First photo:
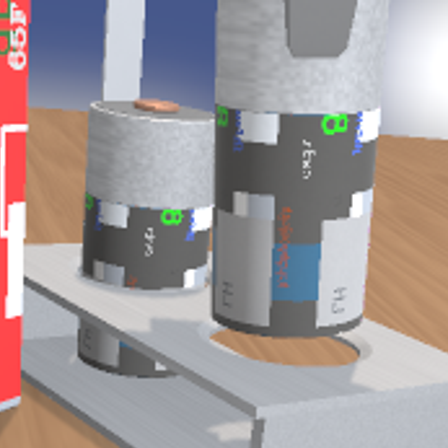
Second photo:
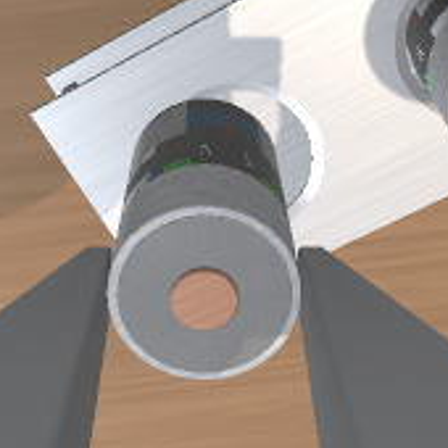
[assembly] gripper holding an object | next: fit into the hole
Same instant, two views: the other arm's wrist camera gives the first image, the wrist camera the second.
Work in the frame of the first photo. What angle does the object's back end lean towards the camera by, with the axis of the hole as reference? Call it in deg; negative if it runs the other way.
0.9
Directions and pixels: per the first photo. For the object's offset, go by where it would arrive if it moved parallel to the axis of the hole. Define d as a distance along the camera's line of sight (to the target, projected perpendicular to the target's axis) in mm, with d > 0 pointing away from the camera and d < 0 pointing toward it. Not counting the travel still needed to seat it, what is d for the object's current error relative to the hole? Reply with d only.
-6.6
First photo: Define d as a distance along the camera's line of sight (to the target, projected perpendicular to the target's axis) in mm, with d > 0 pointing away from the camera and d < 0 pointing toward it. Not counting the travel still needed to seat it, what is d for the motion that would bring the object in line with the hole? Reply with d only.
6.6
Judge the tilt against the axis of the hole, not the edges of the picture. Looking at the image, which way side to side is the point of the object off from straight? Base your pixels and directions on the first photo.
Right
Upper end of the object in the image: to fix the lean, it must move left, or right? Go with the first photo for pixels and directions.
right
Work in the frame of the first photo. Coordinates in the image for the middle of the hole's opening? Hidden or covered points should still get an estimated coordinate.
x=285, y=338
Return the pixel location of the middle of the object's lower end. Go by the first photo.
x=286, y=317
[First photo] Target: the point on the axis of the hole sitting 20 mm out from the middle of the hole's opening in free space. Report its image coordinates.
x=300, y=223
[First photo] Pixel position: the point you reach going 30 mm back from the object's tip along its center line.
x=295, y=130
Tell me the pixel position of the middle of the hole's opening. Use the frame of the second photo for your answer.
x=239, y=162
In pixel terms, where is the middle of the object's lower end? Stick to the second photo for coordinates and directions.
x=204, y=167
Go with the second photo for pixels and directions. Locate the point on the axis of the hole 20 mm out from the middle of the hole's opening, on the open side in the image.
x=243, y=212
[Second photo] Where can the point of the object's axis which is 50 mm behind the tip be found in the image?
x=204, y=296
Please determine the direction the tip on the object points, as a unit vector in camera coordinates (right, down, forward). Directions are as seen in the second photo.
[0.00, -0.35, 0.94]
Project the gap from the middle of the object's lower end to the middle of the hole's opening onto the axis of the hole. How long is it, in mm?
5.5 mm
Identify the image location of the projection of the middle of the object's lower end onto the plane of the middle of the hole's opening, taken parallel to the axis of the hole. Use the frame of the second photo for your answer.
x=204, y=155
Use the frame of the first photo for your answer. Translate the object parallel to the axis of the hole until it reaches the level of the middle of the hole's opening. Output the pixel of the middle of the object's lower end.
x=281, y=348
